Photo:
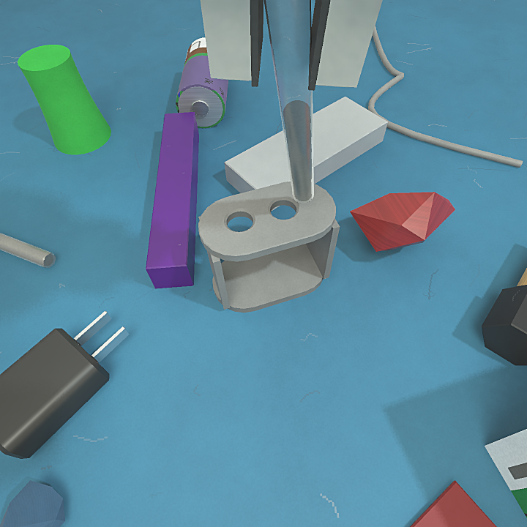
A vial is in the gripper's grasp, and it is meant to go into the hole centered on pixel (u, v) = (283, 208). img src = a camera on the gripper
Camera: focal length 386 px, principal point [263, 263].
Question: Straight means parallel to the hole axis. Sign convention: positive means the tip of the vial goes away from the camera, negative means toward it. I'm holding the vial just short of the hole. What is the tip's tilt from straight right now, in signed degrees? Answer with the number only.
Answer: 21.1
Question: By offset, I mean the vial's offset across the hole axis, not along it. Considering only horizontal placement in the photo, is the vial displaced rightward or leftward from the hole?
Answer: It's displaced rightward.
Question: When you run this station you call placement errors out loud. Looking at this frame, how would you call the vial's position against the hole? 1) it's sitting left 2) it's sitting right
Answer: 2
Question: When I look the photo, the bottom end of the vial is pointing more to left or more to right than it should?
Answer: right
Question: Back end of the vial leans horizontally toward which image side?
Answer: Left
